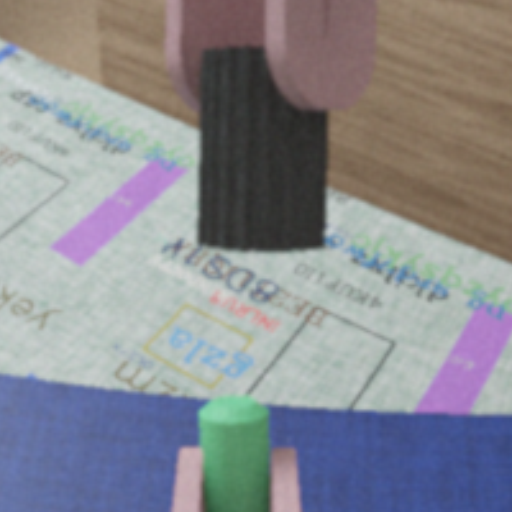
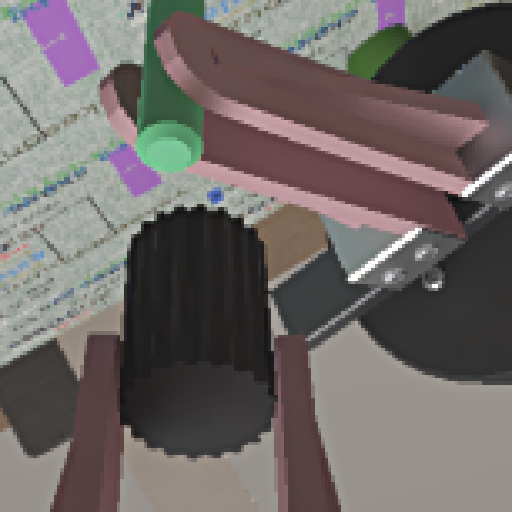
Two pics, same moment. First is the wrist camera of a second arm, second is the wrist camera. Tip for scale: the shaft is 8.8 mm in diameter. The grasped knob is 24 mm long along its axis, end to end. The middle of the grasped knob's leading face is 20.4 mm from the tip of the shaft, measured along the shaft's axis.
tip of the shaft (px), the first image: [233, 401]
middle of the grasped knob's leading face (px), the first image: [261, 246]
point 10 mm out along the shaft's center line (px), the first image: [230, 326]
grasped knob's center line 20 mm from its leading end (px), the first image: [264, 84]
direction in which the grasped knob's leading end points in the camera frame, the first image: [-0.02, 0.99, -0.13]
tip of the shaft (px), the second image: [168, 154]
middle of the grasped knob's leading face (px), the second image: [196, 255]
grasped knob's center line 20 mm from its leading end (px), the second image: [197, 383]
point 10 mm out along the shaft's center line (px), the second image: [166, 207]
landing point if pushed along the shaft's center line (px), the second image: [198, 142]
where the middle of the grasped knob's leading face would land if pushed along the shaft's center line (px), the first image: [266, 403]
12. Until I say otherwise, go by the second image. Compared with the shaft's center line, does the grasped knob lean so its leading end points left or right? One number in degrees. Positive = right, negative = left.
-1
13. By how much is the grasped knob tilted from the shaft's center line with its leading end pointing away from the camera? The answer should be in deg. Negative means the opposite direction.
3
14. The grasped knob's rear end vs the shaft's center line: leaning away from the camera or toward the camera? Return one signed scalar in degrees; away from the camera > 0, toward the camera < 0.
-3
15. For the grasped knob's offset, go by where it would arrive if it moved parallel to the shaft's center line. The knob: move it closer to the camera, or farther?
Farther
